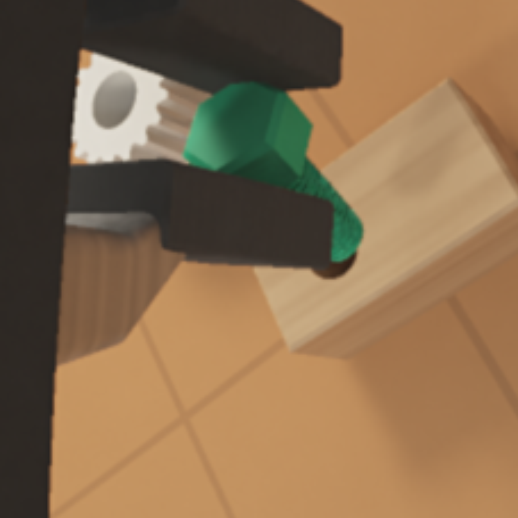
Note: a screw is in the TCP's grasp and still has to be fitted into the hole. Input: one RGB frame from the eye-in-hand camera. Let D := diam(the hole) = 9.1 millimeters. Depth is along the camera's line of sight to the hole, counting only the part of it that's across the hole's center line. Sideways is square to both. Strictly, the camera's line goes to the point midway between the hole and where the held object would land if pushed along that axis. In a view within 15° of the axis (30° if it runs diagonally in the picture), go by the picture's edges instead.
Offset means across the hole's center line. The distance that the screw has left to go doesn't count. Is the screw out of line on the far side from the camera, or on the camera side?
On the camera side, 6 mm.
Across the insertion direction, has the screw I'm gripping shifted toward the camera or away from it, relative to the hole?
It has shifted toward the camera.
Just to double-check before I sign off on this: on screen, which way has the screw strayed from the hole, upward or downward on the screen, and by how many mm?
Upward, 2 mm
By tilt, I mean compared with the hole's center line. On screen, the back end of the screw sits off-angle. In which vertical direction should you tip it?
Down
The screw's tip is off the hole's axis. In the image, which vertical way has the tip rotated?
Down
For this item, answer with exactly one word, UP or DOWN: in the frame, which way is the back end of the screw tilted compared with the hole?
UP
